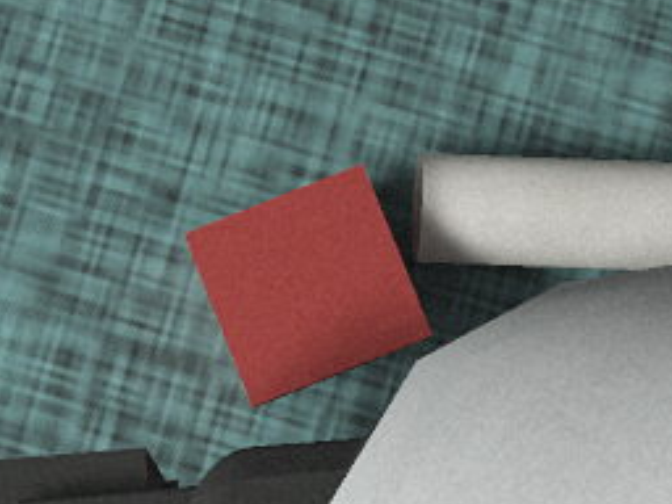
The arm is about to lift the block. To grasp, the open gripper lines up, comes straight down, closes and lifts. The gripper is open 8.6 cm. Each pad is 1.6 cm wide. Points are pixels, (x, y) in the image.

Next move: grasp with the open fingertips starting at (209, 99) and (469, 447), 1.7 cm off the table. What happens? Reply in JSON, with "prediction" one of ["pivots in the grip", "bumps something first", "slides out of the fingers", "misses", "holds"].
{"prediction": "holds"}
